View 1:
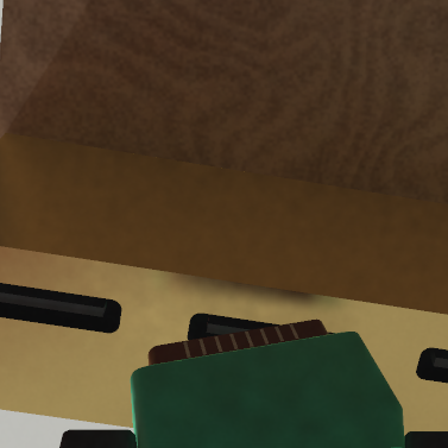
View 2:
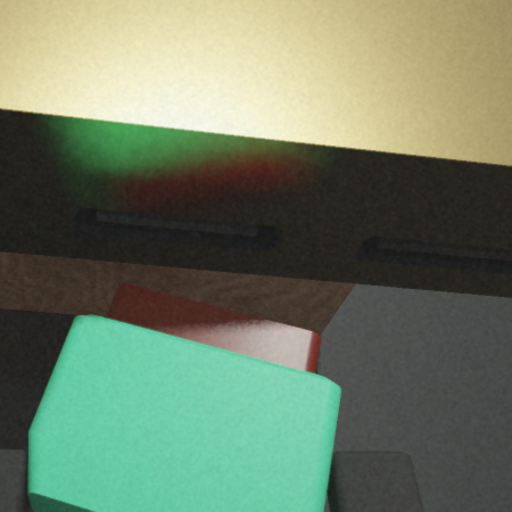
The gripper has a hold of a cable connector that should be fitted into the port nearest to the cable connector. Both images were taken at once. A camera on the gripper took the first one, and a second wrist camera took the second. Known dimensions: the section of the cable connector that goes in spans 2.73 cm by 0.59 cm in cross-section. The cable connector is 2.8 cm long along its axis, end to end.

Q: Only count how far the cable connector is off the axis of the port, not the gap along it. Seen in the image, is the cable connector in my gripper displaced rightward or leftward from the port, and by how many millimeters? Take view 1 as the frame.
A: Leftward, 5.3 mm

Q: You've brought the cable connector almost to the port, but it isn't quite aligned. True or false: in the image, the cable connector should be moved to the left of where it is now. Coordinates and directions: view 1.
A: False

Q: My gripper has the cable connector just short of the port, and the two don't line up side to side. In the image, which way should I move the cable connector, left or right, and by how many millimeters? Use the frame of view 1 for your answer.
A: Right, 5.3 mm

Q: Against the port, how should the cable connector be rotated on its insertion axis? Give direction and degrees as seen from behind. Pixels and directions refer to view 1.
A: Clockwise 9°

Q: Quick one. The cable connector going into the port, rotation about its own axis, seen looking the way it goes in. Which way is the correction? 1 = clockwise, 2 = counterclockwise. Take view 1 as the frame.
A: 1

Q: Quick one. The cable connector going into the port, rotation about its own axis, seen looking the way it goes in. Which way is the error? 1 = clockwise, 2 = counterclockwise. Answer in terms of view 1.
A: 2

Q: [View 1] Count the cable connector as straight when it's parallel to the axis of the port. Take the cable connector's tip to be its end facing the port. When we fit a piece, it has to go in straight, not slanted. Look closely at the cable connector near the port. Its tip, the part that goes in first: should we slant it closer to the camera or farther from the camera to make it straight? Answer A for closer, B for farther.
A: B

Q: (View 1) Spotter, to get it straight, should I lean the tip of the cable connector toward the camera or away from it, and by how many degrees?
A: Away from the camera, 3°

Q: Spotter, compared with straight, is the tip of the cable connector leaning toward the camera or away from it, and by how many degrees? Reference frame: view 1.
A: Toward the camera, 3°

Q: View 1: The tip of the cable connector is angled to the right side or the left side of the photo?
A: It is angled to the left side.

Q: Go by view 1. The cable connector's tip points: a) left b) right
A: a

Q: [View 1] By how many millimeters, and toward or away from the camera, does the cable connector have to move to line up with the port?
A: 5.6 mm away from the camera.

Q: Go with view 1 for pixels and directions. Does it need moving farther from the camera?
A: Yes.
